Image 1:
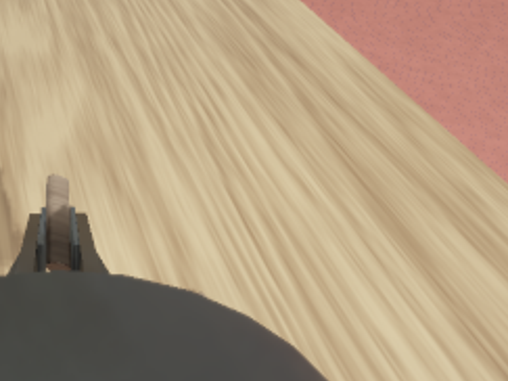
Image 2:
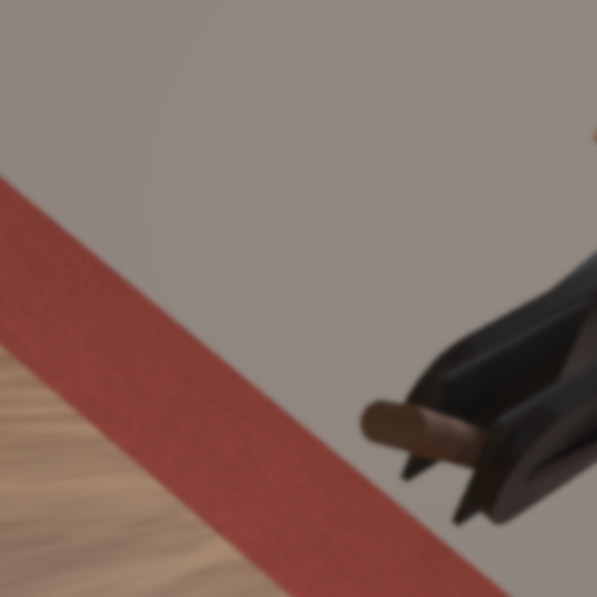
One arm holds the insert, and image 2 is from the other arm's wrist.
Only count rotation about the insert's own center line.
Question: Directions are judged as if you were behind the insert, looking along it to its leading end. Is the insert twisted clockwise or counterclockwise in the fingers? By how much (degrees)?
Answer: clockwise, 28.9°
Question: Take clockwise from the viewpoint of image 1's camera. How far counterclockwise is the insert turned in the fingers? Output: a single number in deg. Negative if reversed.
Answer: -28.9
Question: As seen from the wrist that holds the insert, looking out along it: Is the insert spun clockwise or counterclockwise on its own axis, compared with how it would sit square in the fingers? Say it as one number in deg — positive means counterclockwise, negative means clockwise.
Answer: -28.9
